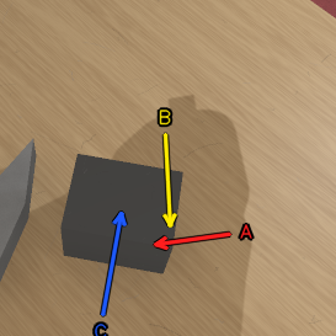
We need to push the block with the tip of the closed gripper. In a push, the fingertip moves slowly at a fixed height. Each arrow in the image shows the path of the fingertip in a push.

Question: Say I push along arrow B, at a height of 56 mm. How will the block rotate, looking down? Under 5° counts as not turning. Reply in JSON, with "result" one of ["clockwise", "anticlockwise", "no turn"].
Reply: {"result": "clockwise"}
